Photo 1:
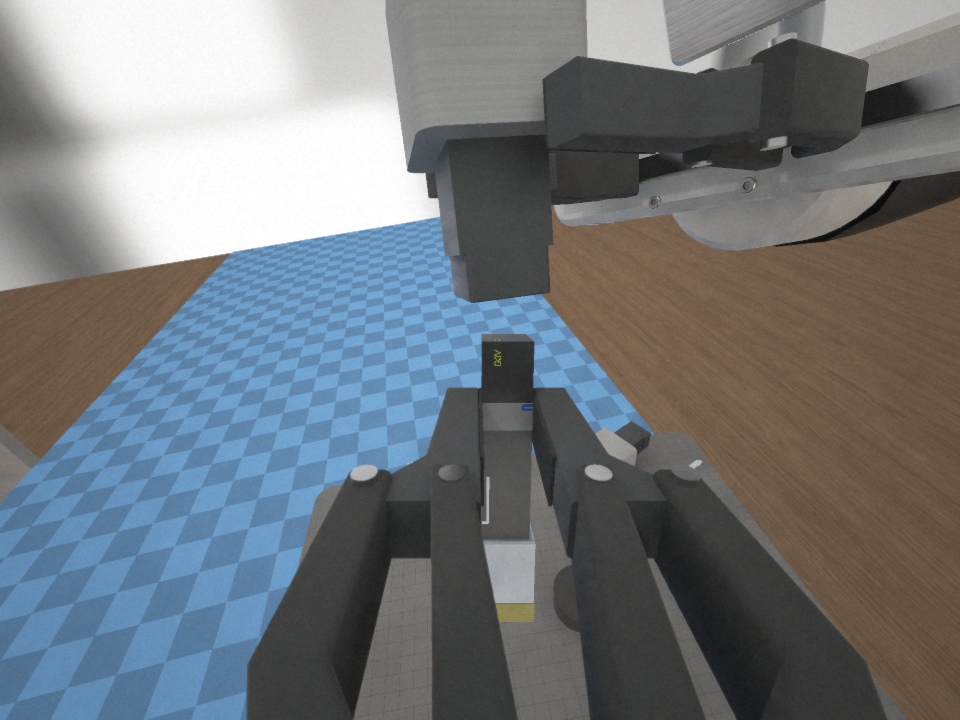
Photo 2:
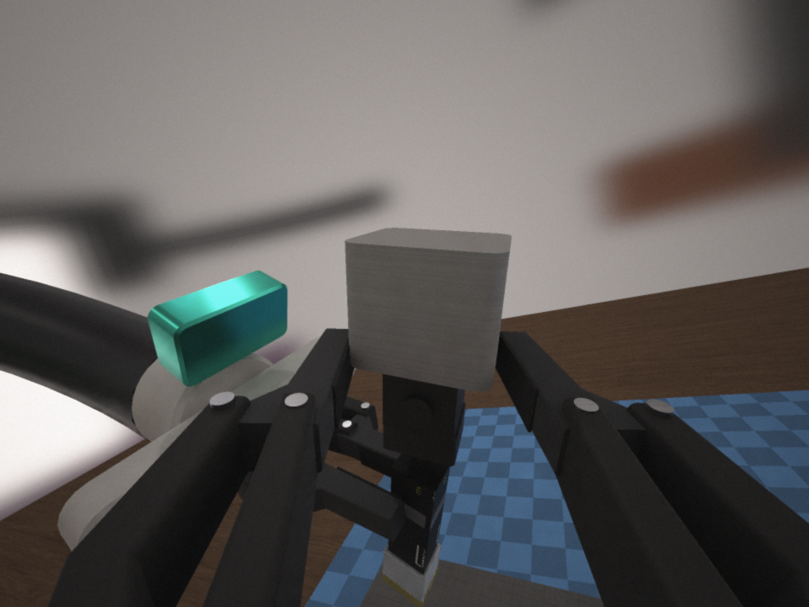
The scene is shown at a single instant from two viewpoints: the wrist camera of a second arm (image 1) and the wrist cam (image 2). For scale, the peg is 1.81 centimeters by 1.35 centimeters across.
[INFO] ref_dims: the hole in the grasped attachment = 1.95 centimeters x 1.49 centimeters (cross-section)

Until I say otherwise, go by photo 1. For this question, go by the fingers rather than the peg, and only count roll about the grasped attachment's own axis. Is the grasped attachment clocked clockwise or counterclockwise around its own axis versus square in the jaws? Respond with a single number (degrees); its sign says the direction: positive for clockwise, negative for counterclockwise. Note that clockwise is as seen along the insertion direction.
18
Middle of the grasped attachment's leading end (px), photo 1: [498, 293]
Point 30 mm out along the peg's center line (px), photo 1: [507, 226]
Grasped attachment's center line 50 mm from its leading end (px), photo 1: [479, 85]
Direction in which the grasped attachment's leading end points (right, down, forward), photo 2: [-0.02, 0.94, 0.33]
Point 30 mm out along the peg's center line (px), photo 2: [427, 405]
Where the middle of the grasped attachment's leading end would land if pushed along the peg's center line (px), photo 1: [497, 337]
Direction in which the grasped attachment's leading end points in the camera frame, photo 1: [0.10, 0.96, 0.26]
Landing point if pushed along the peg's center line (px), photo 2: [422, 459]
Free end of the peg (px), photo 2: [421, 465]
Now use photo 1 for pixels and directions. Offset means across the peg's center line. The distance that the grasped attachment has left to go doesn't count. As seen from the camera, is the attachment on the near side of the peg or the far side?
near
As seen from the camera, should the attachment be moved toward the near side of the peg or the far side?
far
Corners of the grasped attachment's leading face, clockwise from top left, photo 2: [400, 412], [463, 427], [454, 468], [381, 448]
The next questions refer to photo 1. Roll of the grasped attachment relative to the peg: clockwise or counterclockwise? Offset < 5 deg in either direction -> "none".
Counterclockwise
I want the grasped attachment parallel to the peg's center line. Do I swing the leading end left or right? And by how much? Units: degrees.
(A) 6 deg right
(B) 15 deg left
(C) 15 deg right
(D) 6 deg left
D
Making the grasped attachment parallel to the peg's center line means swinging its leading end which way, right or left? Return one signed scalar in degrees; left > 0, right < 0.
6
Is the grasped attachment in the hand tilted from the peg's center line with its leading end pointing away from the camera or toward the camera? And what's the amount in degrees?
Away, 6 deg
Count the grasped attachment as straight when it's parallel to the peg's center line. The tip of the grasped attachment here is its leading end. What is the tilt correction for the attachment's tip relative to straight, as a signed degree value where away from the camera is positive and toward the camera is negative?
-6°
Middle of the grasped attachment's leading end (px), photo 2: [424, 437]
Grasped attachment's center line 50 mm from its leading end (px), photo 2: [430, 309]
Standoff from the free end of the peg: 12.1 mm
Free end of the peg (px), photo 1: [505, 337]
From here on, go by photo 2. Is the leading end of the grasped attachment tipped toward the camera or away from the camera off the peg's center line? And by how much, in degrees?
Toward, 8 deg
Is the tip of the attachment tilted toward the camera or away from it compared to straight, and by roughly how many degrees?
Toward the camera, 8°
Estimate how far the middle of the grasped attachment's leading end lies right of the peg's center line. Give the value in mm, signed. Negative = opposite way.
0.1
